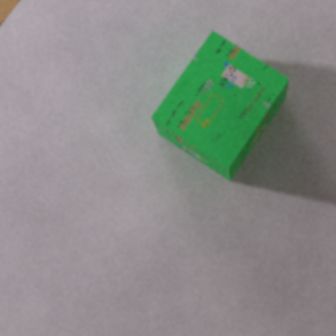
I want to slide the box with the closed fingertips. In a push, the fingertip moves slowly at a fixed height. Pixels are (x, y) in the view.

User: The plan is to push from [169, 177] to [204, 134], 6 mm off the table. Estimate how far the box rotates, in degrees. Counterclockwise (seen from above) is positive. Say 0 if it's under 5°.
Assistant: 0
